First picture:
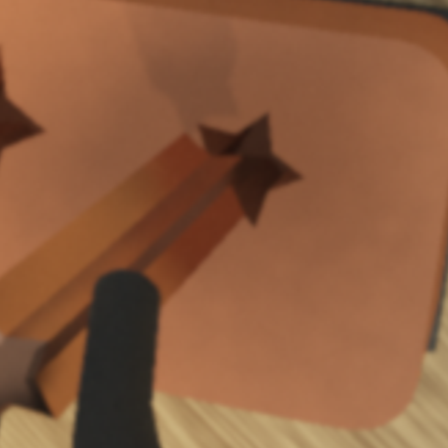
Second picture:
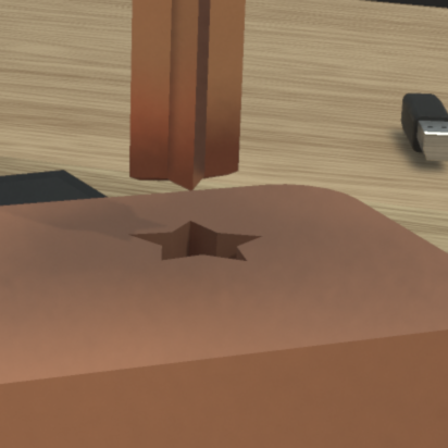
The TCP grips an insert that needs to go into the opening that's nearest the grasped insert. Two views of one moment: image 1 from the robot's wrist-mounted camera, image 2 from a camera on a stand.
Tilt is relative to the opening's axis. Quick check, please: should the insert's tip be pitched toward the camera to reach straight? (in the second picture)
Yes

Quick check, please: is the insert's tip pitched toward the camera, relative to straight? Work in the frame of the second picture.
No

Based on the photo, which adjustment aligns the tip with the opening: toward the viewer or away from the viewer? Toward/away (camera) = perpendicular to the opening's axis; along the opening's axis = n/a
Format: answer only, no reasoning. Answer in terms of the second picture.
away

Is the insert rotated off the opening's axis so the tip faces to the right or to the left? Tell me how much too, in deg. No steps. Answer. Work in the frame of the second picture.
right, 1°

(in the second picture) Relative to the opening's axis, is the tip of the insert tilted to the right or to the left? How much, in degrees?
right, 1°
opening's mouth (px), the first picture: (242,167)
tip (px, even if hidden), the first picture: (204,180)
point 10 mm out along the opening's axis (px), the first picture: (227,182)
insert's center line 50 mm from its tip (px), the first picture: (58,314)
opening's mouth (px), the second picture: (198,242)
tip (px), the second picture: (180,171)
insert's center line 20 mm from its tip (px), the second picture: (184,41)
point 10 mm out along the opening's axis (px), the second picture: (201,177)
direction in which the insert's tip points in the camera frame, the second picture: [-0.06, 0.90, 0.43]
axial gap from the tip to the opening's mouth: 11.1 mm
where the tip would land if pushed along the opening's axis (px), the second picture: (177,244)
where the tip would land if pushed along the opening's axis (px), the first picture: (222,164)
